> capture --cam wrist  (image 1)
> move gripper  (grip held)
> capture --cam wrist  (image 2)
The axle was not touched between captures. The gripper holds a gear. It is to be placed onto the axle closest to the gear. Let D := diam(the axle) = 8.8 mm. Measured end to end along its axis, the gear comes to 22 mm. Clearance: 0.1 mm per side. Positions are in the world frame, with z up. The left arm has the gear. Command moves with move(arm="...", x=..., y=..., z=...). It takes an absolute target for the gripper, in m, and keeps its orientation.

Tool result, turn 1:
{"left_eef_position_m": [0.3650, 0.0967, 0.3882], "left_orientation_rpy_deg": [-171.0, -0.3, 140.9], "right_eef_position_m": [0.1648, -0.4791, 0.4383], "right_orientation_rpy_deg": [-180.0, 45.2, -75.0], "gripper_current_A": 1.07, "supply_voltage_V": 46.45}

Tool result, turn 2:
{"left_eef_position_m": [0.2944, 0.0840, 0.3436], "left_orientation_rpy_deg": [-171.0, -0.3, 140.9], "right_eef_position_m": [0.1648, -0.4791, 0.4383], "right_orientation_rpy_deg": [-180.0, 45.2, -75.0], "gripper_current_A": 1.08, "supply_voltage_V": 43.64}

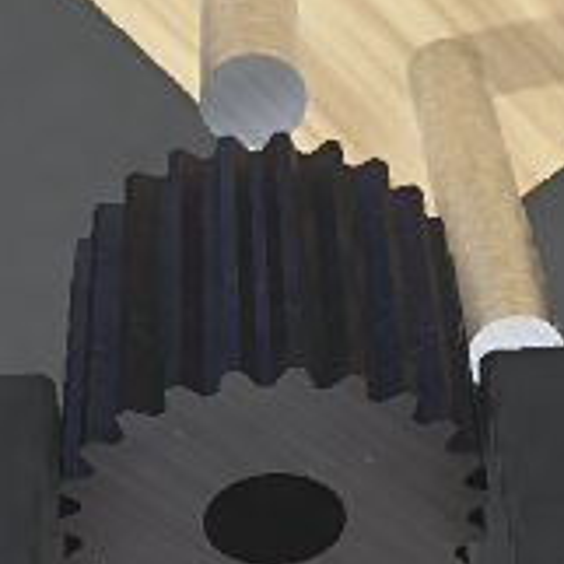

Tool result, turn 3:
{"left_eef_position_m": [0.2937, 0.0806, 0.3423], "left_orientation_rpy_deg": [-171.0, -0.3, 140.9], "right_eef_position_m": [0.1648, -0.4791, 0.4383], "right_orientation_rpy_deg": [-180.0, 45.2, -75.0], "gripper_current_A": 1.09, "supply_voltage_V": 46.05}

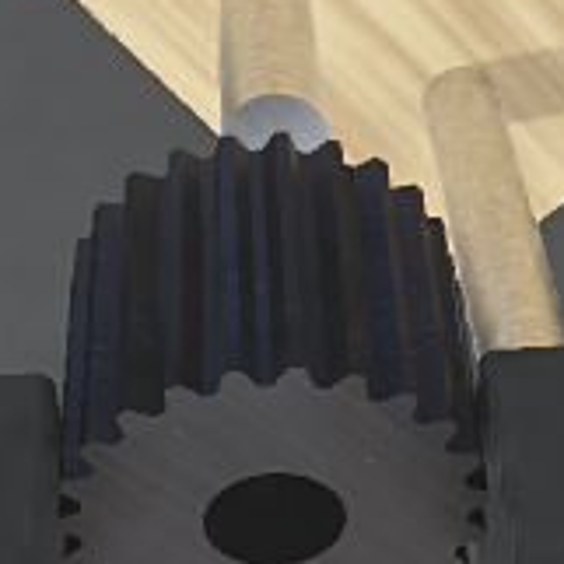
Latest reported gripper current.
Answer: 1.09 A
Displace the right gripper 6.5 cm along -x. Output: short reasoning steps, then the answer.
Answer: Now at [0.1648, -0.4791, 0.4383]
Move by [-0.0650, 0.0000, 0.0000]
x: 0.1648 - 0.0650 = 0.0998
y: -0.4791 + 0.0000 = -0.4791
z: 0.4383 + 0.0000 = 0.4383
Answer: move(arm="right", x=0.0998, y=-0.4791, z=0.4383)
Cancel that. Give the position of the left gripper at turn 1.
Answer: [0.3650, 0.0967, 0.3882]
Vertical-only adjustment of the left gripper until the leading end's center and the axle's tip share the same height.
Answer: move(arm="left", x=0.2937, y=0.0806, z=0.3231)
